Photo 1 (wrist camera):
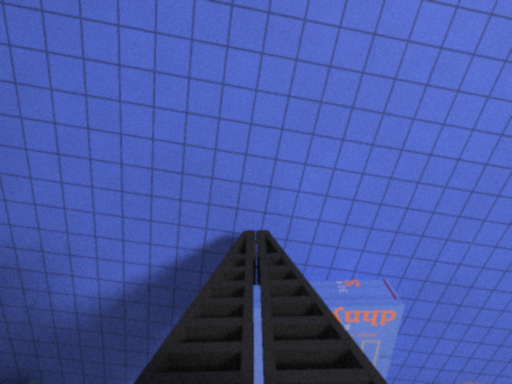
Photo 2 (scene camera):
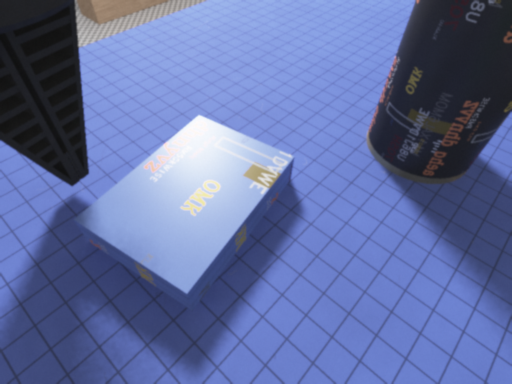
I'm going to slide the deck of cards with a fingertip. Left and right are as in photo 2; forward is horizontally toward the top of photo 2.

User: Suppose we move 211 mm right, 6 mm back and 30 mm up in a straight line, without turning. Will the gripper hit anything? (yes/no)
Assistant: yes
